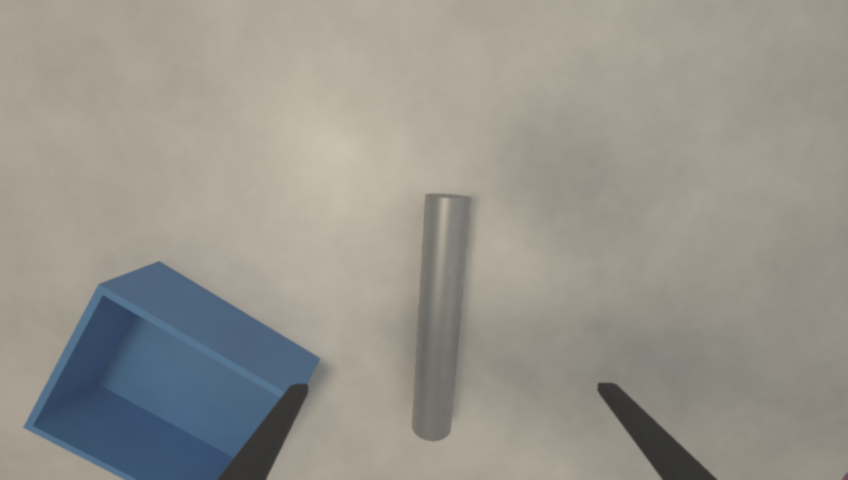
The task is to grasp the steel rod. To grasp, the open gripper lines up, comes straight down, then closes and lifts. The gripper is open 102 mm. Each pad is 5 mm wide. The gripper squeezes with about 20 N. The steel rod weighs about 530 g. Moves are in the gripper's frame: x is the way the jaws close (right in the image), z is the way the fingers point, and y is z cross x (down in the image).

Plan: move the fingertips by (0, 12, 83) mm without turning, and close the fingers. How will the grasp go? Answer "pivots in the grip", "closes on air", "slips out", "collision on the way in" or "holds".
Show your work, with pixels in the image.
Open fingertips: (353, 317) and (527, 316)
Their height above the table: 10 mm
Way in: clear.
The fingers overlap it by 15 mm from their tips.
Width at the pads: 24 mm
Once gripped, the pads press on it head-on.
Weight: about 530 g
Center of mass: (439, 319), 1 mm horizontally from the middle of where it's gripped
The pads can hold that.
Answer: holds

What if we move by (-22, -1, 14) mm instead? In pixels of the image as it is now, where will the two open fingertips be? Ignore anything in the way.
(263, 363) and (524, 362)

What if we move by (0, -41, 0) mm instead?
(299, 276) and (610, 275)

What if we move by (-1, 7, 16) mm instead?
(318, 379) and (573, 378)
